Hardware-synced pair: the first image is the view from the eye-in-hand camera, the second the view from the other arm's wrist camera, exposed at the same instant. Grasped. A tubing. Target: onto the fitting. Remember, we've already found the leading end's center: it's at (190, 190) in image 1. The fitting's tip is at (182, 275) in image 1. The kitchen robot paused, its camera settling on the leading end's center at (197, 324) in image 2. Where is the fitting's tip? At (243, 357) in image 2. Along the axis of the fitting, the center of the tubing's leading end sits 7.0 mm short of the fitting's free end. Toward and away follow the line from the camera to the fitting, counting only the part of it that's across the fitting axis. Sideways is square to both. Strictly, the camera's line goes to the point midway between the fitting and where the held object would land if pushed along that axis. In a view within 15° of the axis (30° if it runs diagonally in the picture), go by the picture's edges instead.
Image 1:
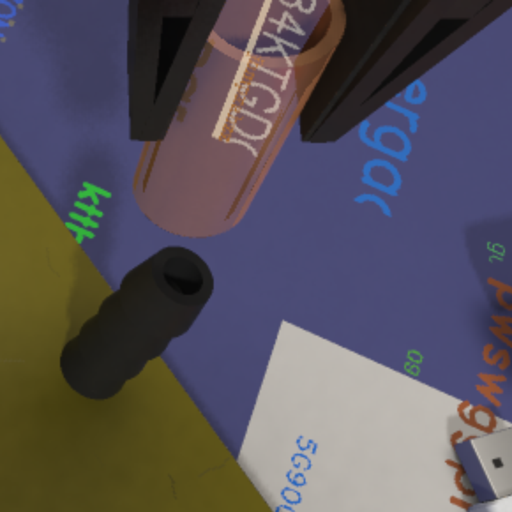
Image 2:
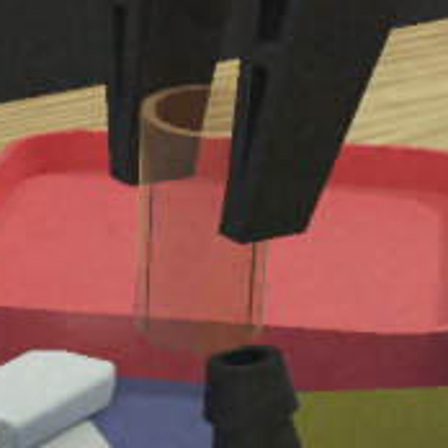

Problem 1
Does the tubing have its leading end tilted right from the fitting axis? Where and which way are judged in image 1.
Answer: Yes
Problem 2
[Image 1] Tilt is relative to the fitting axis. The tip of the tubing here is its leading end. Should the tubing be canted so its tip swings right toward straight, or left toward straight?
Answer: Left
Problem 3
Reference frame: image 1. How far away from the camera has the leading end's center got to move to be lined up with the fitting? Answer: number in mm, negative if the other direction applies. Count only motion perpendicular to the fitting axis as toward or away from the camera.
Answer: -5
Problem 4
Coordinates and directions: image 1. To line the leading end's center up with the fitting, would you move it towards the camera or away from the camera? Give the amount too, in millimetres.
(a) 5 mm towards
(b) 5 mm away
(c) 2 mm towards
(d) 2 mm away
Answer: a
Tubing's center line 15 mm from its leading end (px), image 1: (228, 101)
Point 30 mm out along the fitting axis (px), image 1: (341, 113)
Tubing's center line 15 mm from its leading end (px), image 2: (203, 206)
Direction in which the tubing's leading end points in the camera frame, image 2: [0.00, 0.86, 0.51]
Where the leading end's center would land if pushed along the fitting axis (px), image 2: (205, 380)
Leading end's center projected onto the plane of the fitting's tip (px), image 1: (163, 222)
